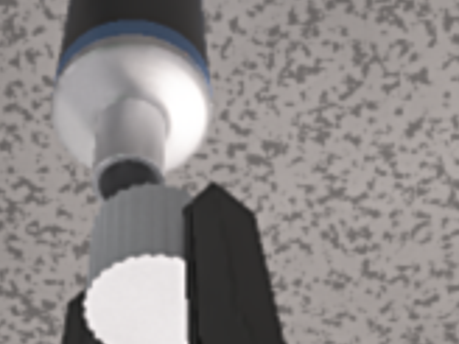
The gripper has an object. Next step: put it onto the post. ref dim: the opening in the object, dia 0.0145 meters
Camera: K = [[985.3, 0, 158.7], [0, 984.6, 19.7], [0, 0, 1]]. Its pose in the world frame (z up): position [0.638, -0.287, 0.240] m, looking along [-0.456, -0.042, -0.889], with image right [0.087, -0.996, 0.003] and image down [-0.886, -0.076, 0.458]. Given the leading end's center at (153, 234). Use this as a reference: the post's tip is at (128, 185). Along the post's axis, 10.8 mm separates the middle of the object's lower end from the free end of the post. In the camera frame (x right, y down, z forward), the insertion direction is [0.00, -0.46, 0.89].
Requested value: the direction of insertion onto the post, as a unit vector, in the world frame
[0.00, 0.00, -1.00]

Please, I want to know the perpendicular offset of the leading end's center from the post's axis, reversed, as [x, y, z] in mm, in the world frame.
[1.2, 4.4, 0.0]

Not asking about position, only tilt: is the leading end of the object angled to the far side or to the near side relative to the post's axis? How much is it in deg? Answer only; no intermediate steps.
Far side, 0.2°

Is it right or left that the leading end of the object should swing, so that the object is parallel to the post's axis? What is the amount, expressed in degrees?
0.0°

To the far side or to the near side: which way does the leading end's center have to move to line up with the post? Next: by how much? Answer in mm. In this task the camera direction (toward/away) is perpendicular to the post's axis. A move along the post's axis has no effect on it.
Near side, 1.5 mm

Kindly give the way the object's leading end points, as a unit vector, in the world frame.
[0.00, 0.00, -1.00]

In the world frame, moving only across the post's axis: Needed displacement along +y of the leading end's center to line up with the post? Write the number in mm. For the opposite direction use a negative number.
4.4
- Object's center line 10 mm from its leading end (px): (153, 277)
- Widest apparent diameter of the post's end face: 75 px
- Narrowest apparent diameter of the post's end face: 60 px
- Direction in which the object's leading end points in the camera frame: [0.00, -0.46, 0.89]
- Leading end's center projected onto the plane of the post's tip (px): (154, 192)
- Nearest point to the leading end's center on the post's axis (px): (126, 226)
